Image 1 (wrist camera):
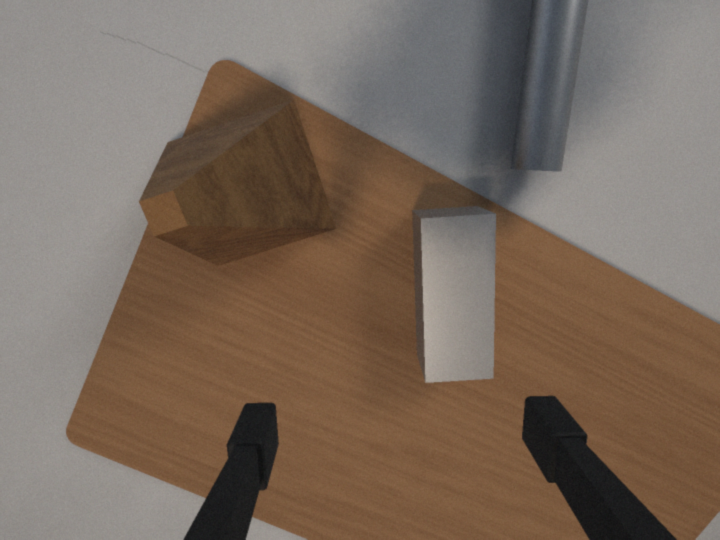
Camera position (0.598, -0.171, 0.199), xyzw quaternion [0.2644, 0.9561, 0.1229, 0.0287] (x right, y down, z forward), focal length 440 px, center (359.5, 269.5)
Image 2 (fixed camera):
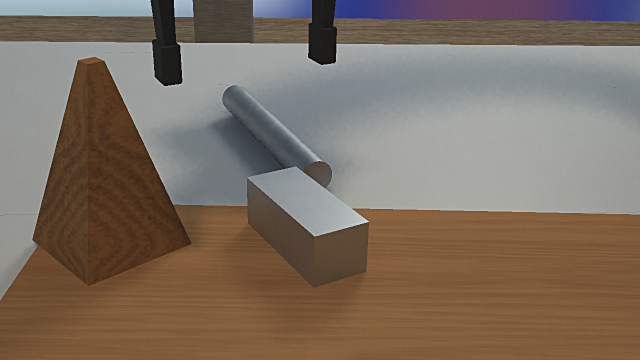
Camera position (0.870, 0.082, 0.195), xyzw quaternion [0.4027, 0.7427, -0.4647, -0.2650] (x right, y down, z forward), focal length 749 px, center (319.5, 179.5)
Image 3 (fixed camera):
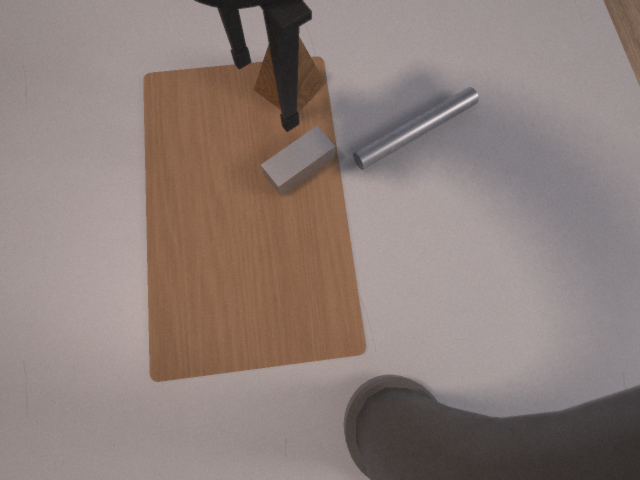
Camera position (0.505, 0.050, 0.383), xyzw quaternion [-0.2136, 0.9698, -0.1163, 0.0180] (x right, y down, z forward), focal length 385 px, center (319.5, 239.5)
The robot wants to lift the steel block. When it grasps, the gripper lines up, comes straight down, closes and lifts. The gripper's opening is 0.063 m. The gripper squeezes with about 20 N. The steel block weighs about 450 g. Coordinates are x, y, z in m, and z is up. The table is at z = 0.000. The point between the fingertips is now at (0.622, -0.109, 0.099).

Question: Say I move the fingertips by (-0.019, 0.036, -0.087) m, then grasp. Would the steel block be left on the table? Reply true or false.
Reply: false
